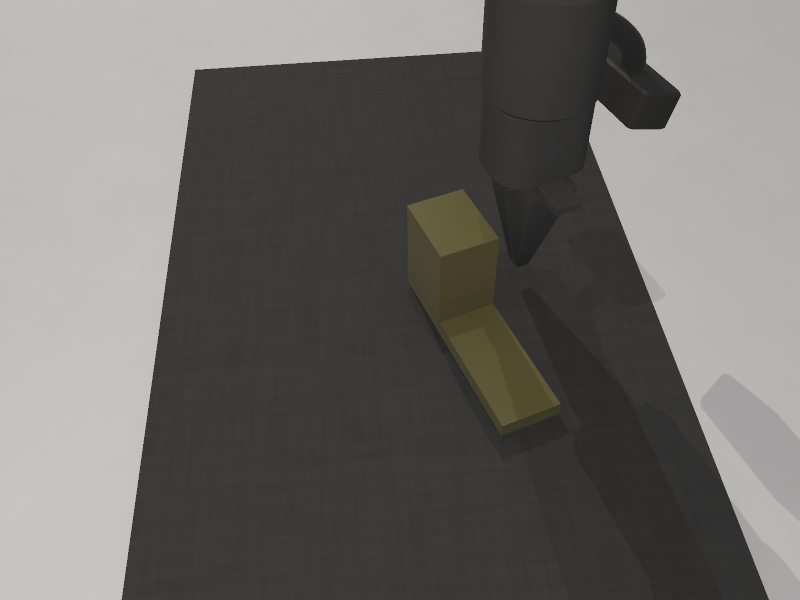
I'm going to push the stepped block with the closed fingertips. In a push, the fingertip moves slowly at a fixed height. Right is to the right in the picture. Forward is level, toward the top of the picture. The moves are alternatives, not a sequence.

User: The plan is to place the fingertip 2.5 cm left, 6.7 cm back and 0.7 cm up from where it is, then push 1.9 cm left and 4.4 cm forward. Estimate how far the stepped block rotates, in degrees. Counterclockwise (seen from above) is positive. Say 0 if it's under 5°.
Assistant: 0

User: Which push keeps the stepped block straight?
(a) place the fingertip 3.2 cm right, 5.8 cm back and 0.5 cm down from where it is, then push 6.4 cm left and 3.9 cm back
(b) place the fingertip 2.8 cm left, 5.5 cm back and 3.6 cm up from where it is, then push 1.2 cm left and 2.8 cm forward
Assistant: (b)

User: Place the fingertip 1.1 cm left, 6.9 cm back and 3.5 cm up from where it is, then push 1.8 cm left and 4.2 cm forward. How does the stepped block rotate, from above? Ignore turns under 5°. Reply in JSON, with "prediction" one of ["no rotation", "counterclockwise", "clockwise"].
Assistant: {"prediction": "counterclockwise"}

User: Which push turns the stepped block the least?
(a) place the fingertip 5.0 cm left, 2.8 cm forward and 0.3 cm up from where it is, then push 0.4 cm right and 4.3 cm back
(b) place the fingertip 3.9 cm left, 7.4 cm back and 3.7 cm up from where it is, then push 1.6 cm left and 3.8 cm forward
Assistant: (a)

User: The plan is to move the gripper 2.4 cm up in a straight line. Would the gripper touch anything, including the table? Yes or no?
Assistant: No
